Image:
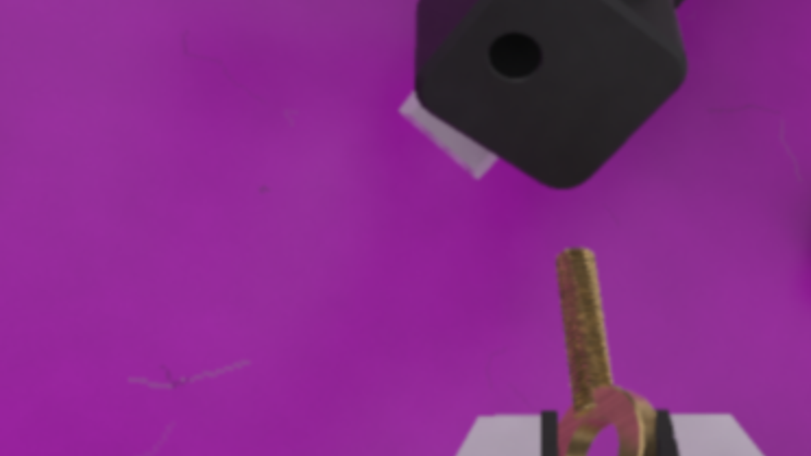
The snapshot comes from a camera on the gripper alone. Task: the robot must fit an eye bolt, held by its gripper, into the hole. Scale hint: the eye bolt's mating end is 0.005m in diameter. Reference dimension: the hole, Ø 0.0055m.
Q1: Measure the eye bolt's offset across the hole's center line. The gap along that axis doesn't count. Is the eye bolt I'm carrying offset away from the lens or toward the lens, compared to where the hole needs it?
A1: It's offset away from the lens.

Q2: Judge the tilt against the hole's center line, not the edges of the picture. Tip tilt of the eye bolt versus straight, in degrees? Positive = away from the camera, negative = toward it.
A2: -14°

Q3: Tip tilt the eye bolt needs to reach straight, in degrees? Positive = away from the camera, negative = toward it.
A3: +14°

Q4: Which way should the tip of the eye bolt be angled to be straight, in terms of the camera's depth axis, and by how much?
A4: Away from the camera, 14°

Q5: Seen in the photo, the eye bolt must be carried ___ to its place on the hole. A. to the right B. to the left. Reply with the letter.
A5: B

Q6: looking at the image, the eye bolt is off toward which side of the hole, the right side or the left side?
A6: the right side
